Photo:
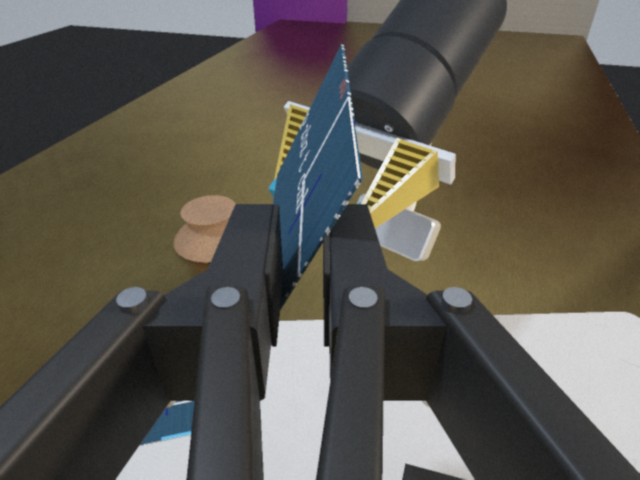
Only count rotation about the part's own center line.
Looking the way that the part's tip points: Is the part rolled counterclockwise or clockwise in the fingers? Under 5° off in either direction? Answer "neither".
Clockwise
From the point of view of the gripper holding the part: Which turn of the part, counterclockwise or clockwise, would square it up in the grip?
Counterclockwise
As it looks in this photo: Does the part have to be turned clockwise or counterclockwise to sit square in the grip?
Counterclockwise
